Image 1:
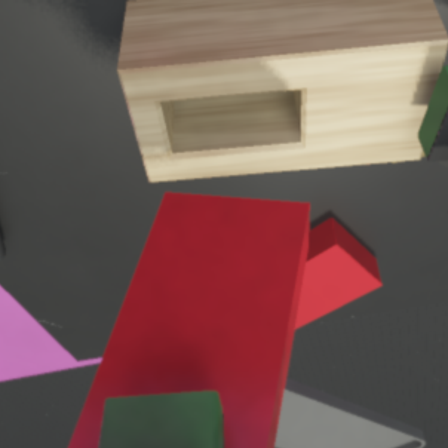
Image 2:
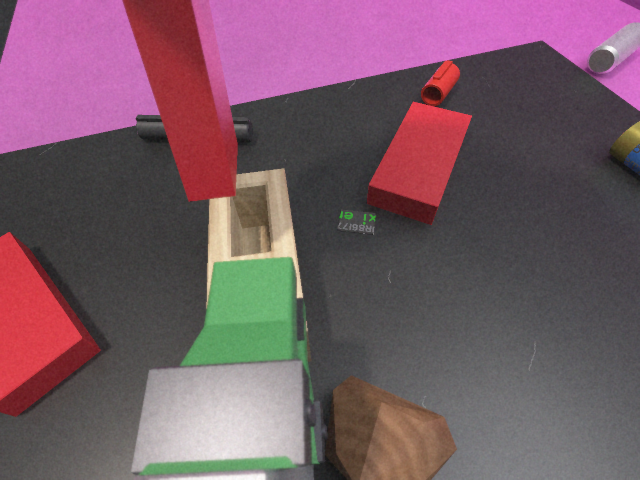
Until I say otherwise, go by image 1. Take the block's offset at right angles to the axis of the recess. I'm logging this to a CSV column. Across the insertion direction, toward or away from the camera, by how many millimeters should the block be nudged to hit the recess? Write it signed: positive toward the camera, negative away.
7.7

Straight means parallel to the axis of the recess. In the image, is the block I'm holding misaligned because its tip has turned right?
Yes

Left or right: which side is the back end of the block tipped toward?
Left

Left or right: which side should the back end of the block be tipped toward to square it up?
Right
